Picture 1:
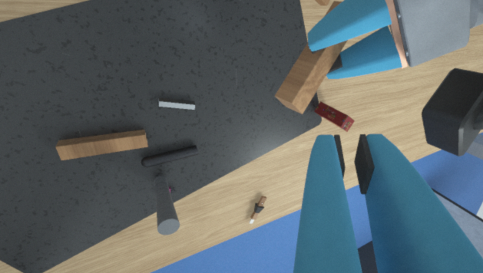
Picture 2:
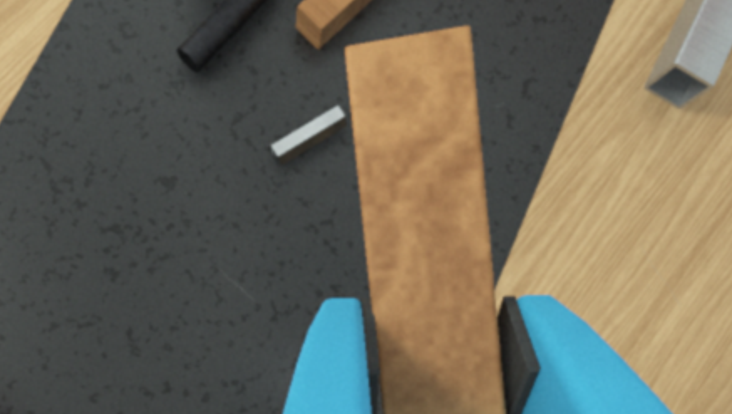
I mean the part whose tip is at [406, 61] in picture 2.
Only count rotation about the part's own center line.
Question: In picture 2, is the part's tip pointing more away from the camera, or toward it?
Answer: away

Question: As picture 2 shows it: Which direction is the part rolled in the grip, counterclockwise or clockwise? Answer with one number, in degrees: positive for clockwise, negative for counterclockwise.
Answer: -7

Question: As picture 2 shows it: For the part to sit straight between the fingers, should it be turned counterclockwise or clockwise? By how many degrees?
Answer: clockwise, 7°
